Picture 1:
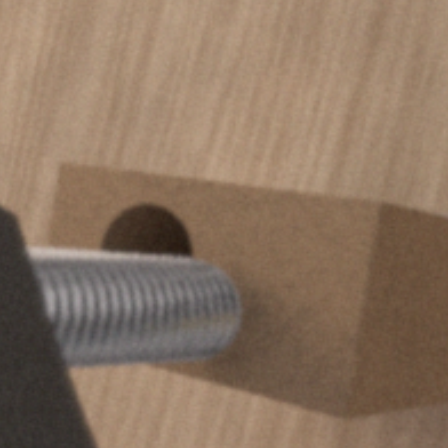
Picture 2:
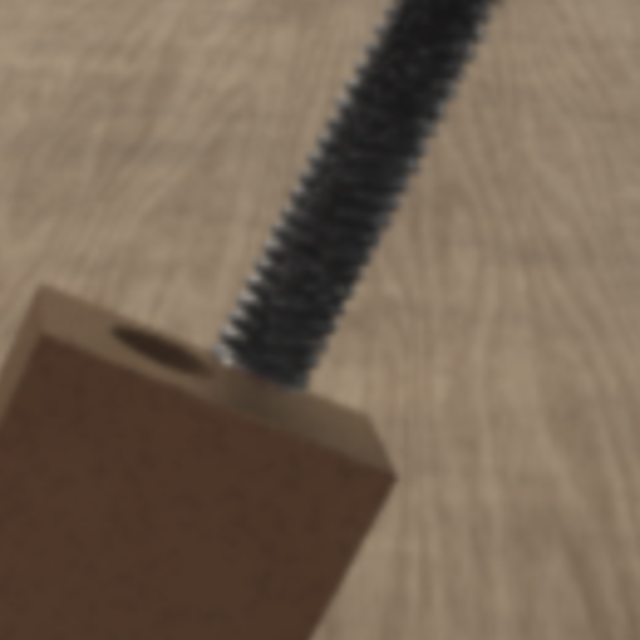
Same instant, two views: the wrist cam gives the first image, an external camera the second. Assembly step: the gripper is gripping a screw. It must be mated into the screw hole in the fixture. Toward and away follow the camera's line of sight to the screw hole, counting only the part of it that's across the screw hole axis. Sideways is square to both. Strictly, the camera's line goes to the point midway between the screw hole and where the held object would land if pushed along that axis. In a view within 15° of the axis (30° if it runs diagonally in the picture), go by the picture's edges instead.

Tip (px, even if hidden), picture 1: (196, 309)
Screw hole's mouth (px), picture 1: (144, 255)
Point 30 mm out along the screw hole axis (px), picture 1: (38, 246)
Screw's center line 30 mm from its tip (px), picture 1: (89, 309)
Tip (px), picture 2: (256, 372)
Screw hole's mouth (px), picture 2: (163, 351)
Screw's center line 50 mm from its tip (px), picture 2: (414, 61)
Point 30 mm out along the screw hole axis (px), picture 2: (251, 172)
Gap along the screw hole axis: 4 mm
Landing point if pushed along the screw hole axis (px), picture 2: (244, 395)
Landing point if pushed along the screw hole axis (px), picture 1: (208, 309)

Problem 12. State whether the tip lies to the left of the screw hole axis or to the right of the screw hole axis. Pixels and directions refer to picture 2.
Right

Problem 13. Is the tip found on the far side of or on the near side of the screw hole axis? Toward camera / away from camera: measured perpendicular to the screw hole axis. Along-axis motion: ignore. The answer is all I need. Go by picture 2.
Near side
